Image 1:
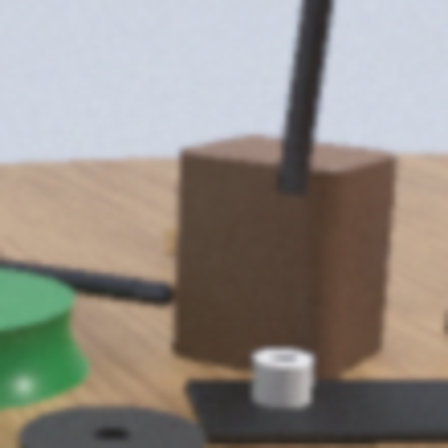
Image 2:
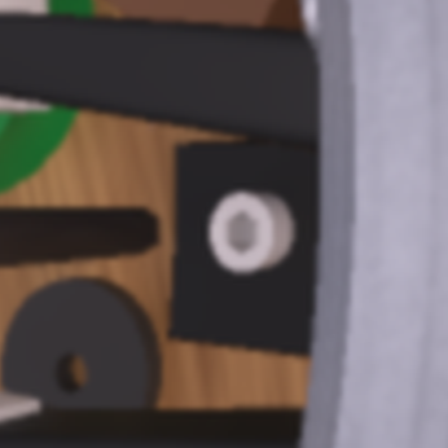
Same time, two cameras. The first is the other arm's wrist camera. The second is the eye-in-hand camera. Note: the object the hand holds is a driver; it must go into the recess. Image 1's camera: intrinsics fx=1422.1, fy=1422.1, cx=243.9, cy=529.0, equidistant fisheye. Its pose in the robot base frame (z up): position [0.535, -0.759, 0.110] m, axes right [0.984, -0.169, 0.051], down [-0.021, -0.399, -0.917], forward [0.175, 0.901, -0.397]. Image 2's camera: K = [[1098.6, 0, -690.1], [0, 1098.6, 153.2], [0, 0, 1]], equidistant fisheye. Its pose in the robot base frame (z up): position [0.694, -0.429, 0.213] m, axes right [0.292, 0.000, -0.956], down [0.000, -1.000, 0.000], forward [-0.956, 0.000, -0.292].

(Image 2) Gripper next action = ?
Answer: Swing the driver's tail end 5° away from the viewer, pivoting on its tip. Move the driver 2.2 mm toward the bottom of the picture. Then slide it straight in.
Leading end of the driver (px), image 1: [290, 194]
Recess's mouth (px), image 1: [283, 358]
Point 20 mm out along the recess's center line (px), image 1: [288, 276]
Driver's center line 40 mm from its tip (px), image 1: [314, 23]
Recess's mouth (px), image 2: [241, 232]
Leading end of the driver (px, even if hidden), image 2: [144, 230]
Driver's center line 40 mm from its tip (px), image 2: [20, 236]
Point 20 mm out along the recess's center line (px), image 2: [196, 238]
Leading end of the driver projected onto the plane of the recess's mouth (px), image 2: [241, 220]
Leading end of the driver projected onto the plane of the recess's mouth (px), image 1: [280, 355]
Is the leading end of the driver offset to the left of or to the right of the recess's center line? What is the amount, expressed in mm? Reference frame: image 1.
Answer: Left, 0.7 mm
